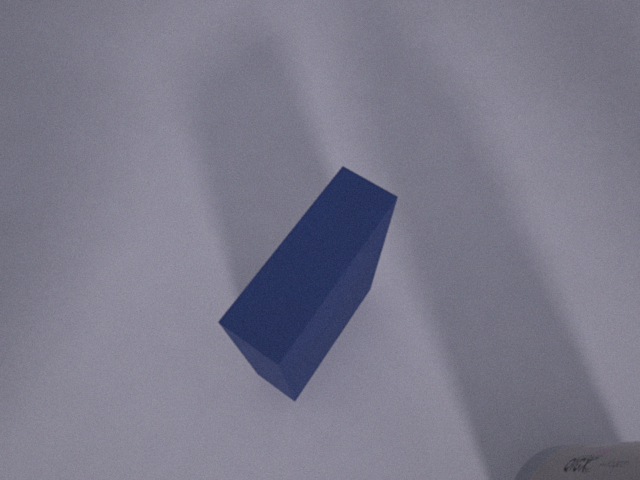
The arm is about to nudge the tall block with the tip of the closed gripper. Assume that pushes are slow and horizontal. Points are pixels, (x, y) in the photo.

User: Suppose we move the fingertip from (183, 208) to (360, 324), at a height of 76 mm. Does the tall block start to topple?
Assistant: Yes.
